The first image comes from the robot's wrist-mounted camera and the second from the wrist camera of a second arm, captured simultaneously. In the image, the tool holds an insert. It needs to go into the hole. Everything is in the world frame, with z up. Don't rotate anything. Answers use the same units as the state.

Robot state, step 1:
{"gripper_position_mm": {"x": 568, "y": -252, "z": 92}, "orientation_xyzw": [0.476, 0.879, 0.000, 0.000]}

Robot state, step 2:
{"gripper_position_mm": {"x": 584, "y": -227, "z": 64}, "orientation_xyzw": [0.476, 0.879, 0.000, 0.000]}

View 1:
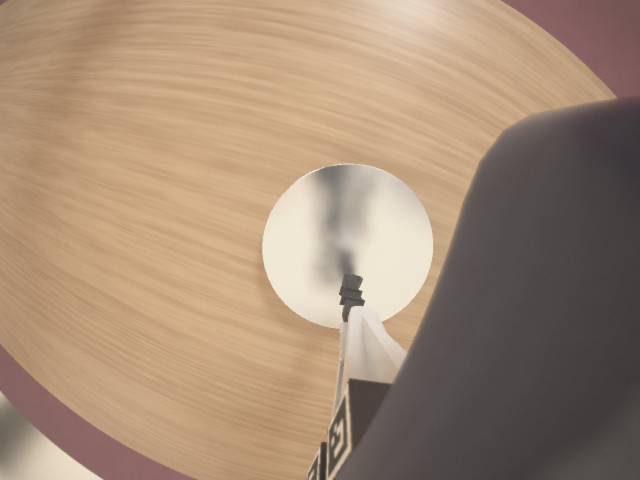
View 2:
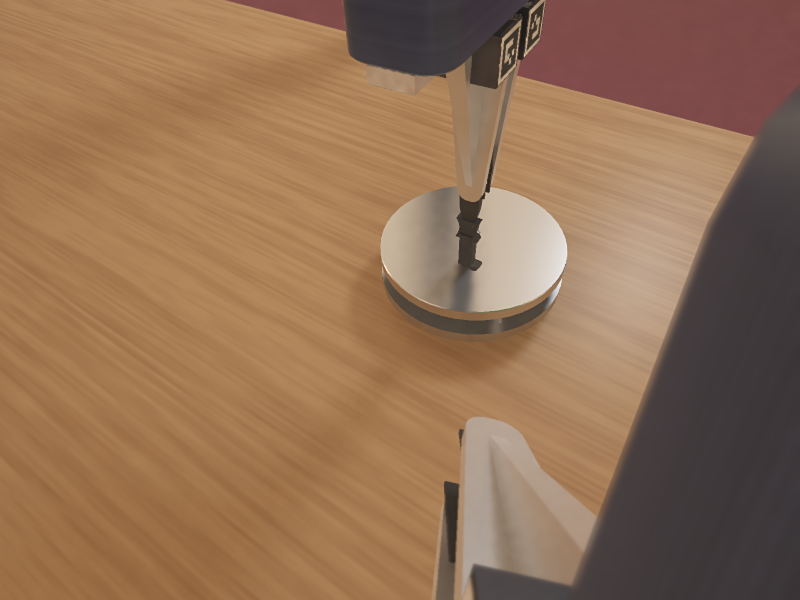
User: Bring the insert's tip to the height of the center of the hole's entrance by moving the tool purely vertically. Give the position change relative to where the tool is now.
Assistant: {"x": 0, "y": 0, "z": 0}

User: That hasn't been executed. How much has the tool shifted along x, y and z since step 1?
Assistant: {"x": 16, "y": 25, "z": -28}

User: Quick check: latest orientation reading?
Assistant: [0.476, 0.879, 0.000, 0.000]

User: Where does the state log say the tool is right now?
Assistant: {"x": 584, "y": -227, "z": 64}

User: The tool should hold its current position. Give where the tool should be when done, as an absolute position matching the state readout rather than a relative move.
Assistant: {"x": 584, "y": -227, "z": 64}
